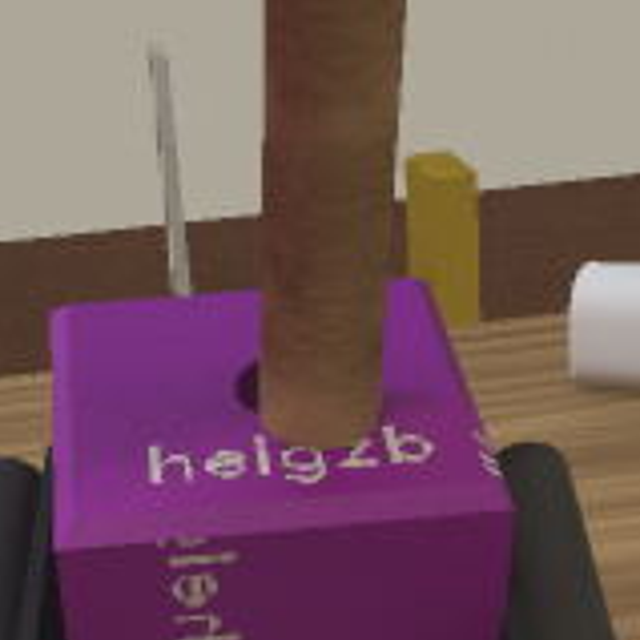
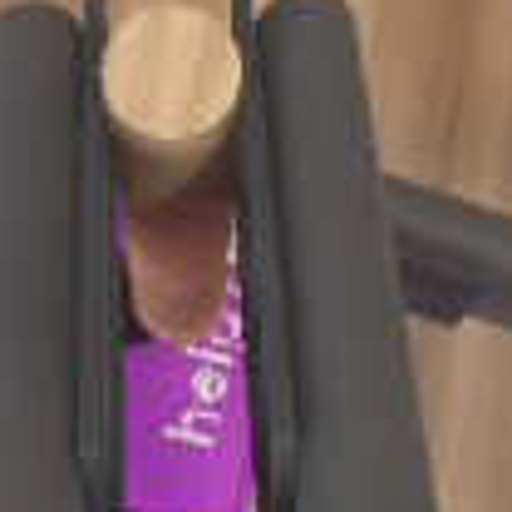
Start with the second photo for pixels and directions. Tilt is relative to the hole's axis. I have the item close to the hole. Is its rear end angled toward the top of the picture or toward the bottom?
Top
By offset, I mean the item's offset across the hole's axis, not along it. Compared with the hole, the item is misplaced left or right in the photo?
Right
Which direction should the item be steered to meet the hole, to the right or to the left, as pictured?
It should be steered to the left.
